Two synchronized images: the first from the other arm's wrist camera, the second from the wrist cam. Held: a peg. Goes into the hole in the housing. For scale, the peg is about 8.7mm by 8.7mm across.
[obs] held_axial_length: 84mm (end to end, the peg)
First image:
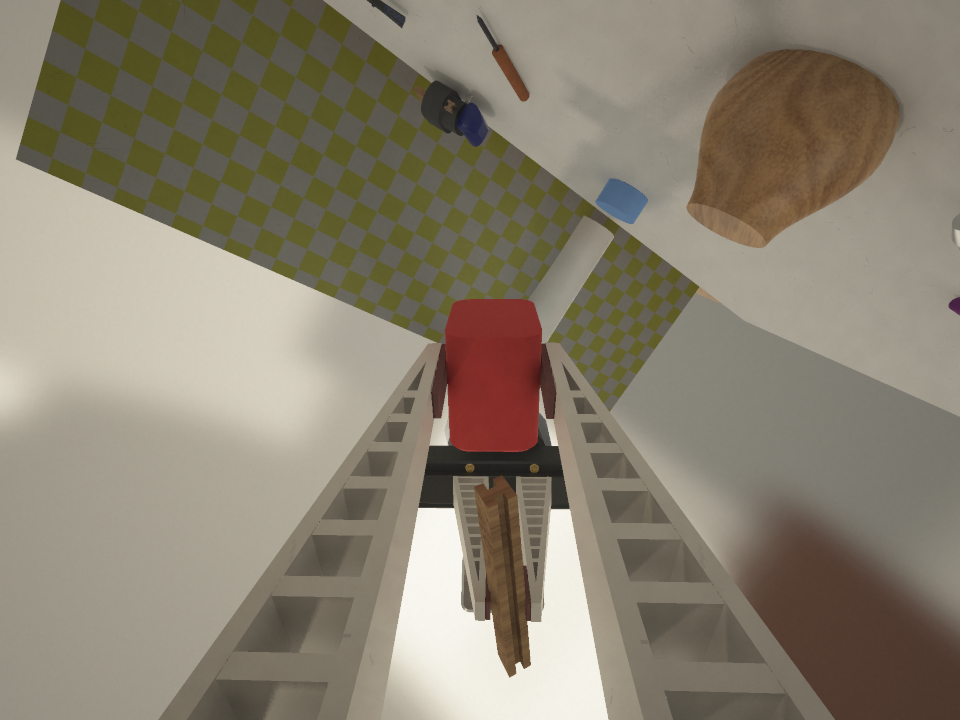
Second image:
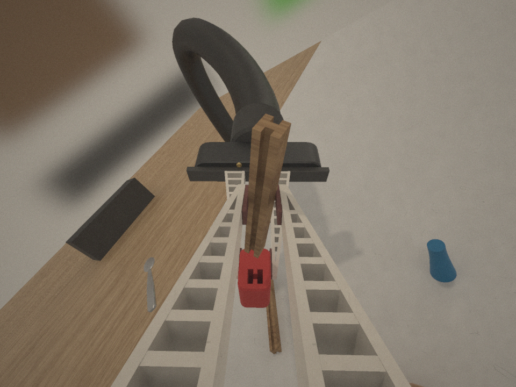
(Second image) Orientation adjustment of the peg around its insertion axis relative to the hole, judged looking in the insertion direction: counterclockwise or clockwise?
counterclockwise
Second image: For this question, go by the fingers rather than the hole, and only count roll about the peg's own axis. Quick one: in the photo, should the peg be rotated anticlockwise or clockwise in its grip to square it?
It should be rotated anticlockwise in its grip.
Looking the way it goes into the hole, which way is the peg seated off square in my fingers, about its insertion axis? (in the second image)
Clockwise
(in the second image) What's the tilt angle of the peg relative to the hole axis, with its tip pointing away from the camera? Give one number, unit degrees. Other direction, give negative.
7
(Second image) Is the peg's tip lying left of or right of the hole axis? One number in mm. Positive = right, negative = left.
0.2
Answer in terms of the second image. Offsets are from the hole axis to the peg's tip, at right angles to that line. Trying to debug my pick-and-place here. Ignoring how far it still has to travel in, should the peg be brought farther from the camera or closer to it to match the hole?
Closer
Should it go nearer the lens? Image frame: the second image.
Yes
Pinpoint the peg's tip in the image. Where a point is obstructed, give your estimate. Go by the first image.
(495, 491)
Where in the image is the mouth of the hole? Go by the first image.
(495, 409)
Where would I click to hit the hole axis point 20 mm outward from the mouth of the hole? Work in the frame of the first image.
(495, 472)
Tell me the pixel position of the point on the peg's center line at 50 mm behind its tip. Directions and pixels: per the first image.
(507, 603)
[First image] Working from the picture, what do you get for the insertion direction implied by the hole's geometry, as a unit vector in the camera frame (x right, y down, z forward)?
[-0.02, -0.92, -0.38]
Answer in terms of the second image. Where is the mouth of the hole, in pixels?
(255, 276)
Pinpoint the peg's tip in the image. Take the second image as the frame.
(254, 248)
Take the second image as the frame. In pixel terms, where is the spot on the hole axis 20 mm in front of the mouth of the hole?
(254, 259)
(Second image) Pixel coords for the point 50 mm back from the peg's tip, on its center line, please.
(262, 195)
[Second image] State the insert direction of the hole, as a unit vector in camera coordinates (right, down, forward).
[0.01, 0.71, 0.71]
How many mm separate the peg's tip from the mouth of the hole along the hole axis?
21.7 mm
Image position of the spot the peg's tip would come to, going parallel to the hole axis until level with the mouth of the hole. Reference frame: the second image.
(255, 267)
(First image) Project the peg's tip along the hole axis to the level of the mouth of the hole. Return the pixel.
(495, 421)
